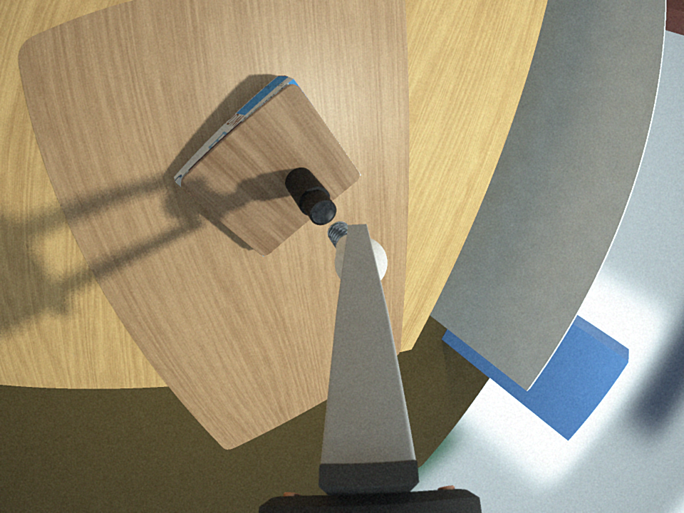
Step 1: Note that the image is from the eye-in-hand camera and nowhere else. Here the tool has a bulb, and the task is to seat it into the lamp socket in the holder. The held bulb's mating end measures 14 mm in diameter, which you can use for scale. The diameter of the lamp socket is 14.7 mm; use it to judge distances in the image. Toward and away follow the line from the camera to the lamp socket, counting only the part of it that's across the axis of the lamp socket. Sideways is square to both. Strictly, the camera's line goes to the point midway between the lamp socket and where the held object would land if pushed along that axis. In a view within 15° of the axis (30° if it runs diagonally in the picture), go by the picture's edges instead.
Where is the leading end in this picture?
(337, 230)
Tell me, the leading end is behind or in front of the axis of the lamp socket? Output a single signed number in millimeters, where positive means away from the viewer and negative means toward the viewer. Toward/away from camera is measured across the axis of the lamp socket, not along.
7
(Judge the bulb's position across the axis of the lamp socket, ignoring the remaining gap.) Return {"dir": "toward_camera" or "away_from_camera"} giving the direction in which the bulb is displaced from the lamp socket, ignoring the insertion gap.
{"dir": "away_from_camera"}
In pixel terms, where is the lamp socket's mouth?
(323, 213)
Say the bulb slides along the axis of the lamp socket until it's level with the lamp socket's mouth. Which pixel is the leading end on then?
(329, 219)
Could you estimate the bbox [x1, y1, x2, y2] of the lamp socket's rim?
[311, 202, 334, 223]
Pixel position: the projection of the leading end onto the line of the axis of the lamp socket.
(331, 223)
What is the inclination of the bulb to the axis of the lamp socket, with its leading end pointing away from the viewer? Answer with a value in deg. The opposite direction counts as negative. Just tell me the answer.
-2
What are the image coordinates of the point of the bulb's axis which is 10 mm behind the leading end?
(344, 240)
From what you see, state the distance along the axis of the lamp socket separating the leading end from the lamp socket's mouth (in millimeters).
13
